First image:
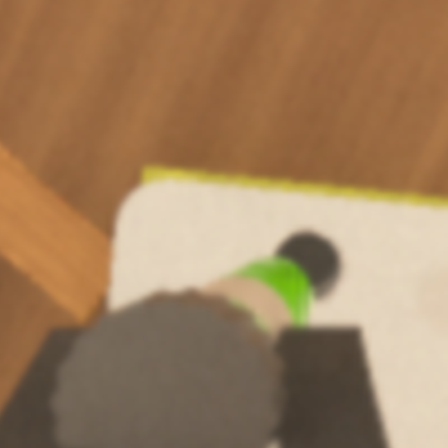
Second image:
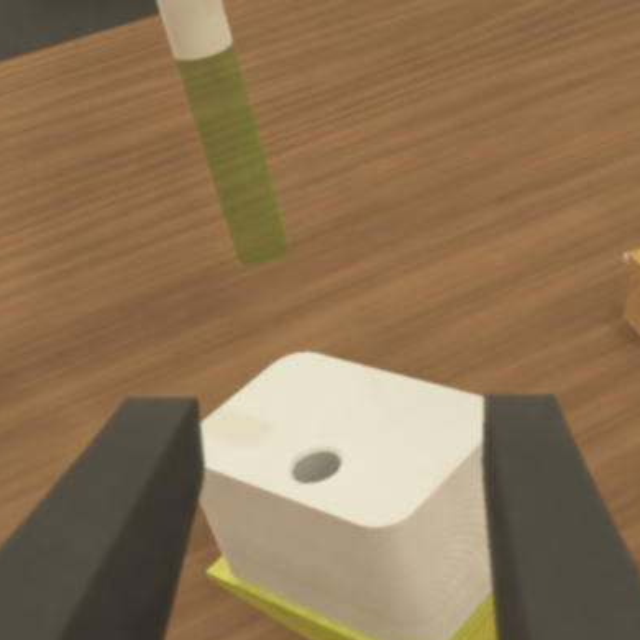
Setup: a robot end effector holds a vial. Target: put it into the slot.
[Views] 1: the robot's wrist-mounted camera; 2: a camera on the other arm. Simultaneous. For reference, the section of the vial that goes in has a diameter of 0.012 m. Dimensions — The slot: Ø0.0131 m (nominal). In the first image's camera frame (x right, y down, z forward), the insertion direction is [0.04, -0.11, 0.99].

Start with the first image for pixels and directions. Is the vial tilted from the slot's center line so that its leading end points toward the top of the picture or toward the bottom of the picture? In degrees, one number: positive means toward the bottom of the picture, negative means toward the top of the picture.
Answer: 0
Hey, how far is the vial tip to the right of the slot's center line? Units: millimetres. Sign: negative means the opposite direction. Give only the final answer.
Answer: -4.3
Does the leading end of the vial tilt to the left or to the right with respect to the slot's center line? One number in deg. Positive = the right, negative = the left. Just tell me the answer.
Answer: 2
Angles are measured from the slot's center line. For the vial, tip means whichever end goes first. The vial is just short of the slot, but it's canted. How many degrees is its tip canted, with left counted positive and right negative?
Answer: -2°
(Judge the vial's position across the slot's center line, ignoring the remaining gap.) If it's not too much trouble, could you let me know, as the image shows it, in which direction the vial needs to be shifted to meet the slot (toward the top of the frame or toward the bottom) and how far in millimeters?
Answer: Toward the top of the frame, 1.2 mm
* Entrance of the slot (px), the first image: (306,266)
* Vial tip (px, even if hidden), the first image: (269,299)
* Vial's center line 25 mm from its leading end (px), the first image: (254,315)
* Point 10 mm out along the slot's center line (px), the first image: (305,269)
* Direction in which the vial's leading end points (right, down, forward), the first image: [0.08, -0.11, 0.99]
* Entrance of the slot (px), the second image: (315,464)
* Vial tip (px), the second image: (263,253)
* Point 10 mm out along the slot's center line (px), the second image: (305,434)
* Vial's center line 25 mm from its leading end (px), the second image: (233,150)
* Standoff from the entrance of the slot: 61.9 mm
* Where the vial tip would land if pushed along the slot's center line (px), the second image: (331,464)
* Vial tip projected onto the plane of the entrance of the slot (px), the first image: (282,273)
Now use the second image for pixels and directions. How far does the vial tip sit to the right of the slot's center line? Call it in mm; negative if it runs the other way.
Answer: 3.9
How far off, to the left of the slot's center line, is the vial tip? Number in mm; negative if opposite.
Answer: -3.9
